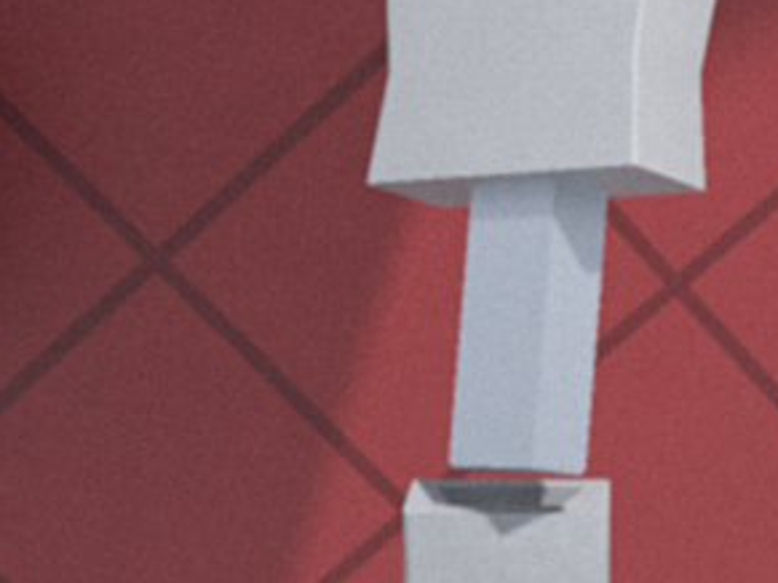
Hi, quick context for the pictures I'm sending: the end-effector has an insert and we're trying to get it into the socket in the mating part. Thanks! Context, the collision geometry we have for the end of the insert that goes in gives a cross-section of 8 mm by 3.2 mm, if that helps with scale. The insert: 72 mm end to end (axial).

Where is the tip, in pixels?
(508, 470)
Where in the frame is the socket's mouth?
(508, 495)
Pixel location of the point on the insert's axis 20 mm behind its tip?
(538, 108)
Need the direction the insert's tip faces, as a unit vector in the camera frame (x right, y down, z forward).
[-0.08, 1.00, -0.05]
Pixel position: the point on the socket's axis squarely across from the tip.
(507, 451)
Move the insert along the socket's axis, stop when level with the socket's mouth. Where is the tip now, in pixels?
(509, 515)
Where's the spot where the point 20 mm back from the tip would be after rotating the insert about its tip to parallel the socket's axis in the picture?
(501, 99)
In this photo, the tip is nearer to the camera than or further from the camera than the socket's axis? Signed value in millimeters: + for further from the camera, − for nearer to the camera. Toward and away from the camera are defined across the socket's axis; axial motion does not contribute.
-4
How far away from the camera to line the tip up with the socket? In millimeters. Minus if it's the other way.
4
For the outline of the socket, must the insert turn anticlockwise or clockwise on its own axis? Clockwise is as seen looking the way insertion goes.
Anticlockwise
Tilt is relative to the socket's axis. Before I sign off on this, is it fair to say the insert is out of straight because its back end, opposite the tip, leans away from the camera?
Yes
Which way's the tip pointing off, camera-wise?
Toward the camera.
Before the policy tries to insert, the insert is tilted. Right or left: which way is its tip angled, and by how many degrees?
Left, 5.9 degrees
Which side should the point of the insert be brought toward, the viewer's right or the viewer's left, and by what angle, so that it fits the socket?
The viewer's right, 5.9°
